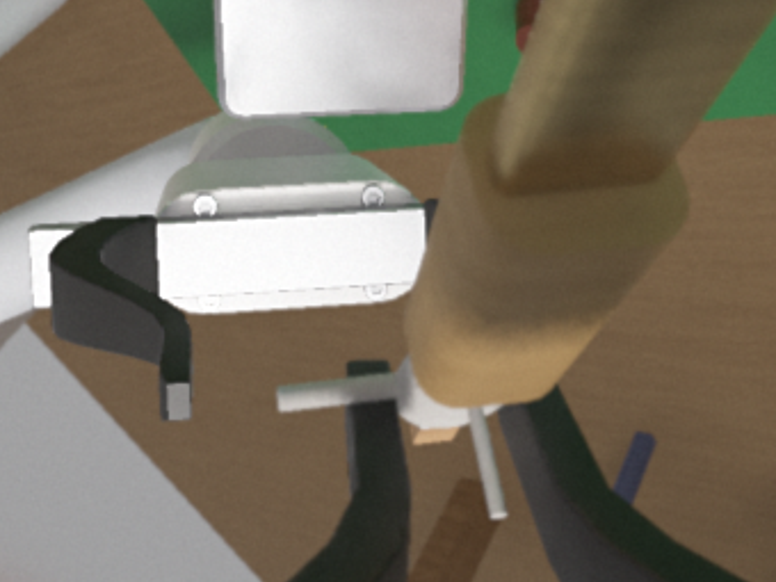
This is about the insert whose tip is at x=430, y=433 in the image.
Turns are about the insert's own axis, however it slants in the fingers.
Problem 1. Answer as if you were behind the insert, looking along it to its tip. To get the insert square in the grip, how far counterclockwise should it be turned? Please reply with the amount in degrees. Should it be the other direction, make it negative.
-7
